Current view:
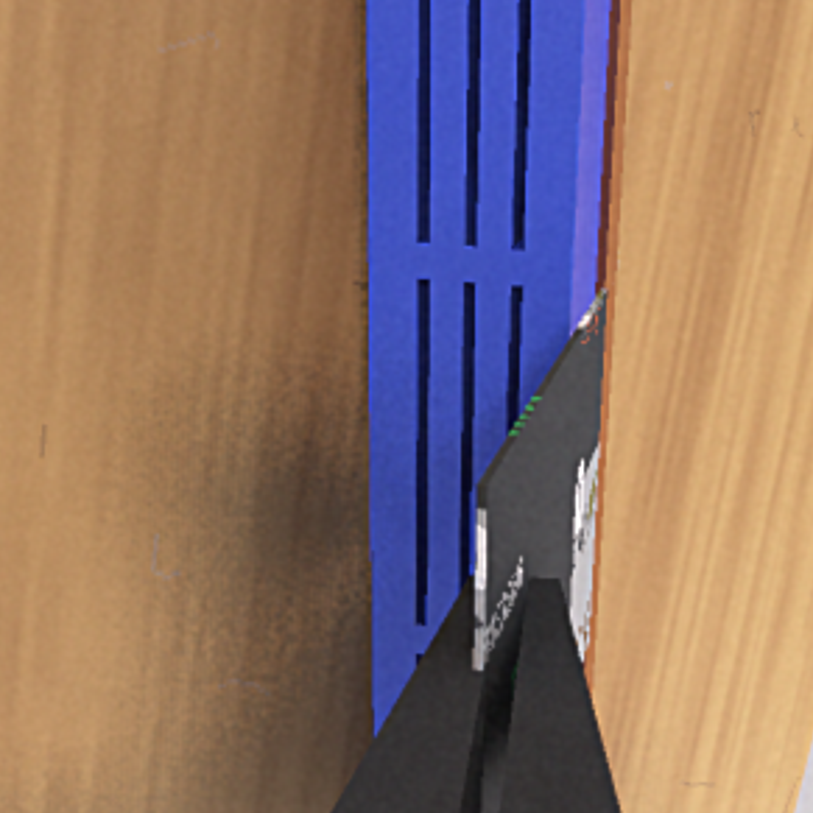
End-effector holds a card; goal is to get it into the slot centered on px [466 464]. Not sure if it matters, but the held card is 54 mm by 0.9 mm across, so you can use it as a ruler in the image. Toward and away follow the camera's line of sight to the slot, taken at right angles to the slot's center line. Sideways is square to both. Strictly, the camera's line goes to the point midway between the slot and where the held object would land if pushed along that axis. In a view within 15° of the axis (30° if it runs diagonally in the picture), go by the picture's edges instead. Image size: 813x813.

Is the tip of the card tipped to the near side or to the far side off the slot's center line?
near side
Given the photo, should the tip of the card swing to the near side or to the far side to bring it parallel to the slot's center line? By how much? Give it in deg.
2° to the far side
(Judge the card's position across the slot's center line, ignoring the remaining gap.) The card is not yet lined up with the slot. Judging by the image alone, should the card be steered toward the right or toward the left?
Toward the left
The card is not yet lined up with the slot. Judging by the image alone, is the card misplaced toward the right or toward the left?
Toward the right
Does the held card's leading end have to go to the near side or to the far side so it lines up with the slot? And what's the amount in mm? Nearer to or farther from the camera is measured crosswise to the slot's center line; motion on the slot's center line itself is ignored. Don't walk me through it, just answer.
9.4 mm to the far side
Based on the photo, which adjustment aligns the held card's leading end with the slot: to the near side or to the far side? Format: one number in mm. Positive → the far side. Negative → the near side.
9.4
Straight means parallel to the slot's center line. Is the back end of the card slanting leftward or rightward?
It slants leftward.
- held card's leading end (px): (594,474)
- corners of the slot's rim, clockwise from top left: (463,287), (475,288), (468,625), (458,624)
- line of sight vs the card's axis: 20°
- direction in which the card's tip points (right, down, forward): [0.12, -0.41, 0.91]
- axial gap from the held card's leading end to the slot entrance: 7.2 mm
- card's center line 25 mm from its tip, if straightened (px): (578,529)
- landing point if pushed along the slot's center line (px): (599,460)
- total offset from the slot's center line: 20.4 mm
